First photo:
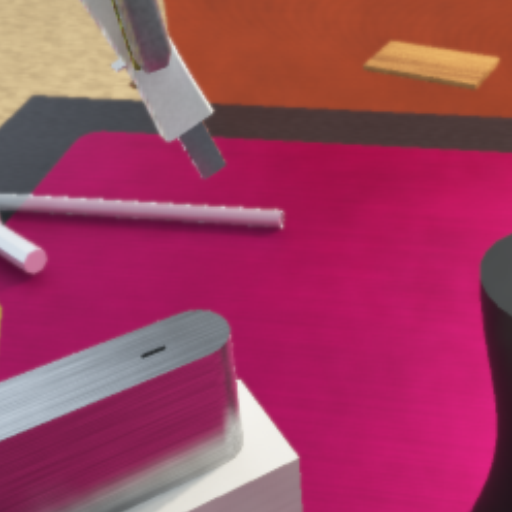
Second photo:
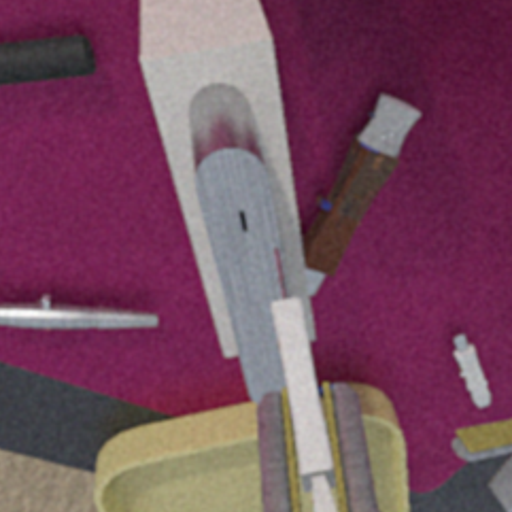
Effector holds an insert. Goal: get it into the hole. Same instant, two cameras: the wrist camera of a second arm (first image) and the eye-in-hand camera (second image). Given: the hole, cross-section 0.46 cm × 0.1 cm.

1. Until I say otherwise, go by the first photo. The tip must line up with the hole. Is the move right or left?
Left
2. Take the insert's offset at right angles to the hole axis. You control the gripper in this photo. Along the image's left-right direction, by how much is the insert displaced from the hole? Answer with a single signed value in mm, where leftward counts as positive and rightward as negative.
-14.4 mm
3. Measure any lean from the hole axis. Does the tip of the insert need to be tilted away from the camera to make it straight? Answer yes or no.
no
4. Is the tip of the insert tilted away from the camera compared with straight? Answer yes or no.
yes
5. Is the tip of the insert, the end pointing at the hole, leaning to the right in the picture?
Yes
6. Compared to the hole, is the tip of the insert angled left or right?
Right.
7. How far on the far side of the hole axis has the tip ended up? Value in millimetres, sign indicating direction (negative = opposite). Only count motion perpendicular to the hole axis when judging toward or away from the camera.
0.4
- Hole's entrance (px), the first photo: (153, 352)
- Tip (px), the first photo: (214, 171)
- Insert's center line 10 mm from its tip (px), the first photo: (185, 120)
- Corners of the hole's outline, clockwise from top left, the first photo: (140, 355), (164, 345), (166, 348), (142, 358)
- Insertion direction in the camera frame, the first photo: [0.05, 0.79, 0.61]
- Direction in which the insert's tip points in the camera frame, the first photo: [0.35, 0.64, 0.68]
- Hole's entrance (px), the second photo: (243, 221)
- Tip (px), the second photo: (277, 256)
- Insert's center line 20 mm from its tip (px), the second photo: (301, 385)
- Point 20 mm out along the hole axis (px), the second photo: (255, 285)
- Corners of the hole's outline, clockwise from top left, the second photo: (238, 211), (244, 210), (248, 231), (243, 232)
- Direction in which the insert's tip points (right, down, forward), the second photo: [-0.18, -0.90, 0.39]
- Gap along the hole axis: 33.1 mm
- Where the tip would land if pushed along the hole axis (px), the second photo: (252, 147)
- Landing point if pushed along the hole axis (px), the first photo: (235, 336)
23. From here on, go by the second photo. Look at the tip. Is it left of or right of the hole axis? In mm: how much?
4.1 mm right
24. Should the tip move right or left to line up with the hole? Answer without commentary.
Left
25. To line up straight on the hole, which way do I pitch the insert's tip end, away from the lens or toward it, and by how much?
Away from the lens, 20°
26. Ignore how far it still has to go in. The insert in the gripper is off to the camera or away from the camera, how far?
To the camera, 13.8 mm.
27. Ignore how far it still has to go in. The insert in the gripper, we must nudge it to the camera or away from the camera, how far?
Away from the camera, 13.8 mm.
